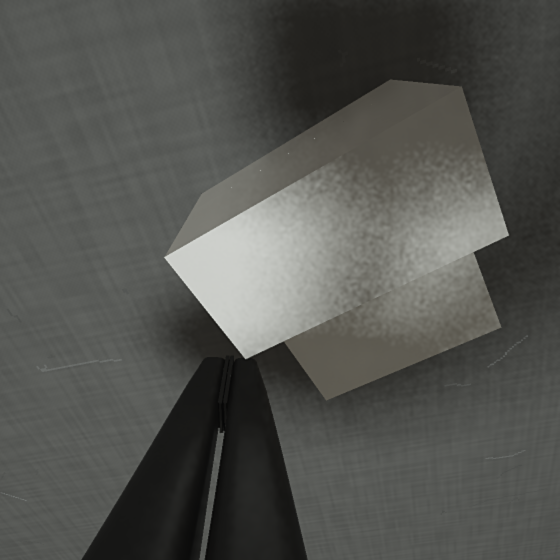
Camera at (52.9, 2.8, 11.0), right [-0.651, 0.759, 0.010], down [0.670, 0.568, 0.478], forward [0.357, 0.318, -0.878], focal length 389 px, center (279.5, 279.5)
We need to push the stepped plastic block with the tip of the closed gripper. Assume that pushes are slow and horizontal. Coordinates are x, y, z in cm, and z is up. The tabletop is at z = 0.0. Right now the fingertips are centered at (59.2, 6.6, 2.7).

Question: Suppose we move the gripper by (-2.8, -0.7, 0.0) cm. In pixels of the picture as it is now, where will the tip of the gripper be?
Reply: (278, 288)

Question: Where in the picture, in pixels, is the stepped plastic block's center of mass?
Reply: (345, 248)

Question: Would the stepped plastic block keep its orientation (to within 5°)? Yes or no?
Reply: No

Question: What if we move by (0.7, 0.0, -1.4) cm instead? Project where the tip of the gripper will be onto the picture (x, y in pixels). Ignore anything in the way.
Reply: (220, 353)
